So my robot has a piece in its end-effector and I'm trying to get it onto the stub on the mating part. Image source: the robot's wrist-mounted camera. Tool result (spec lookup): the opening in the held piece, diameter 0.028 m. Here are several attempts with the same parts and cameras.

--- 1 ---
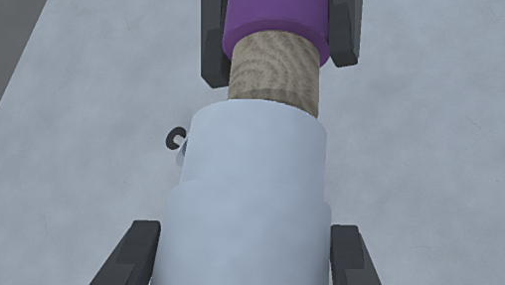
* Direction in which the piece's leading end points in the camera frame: [0.08, -0.83, 0.56]

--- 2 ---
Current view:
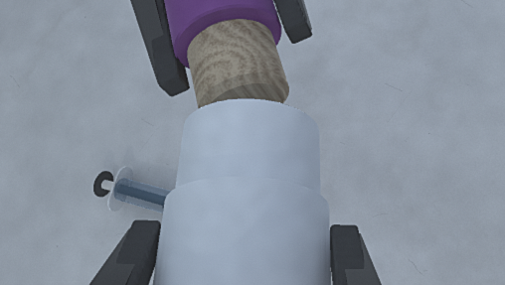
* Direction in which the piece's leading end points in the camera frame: [0.02, -0.82, 0.58]

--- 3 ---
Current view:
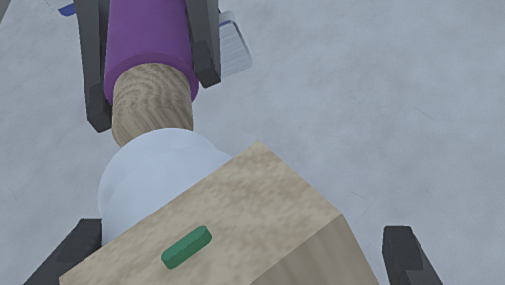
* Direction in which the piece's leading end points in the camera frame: [-0.43, -0.19, 0.88]
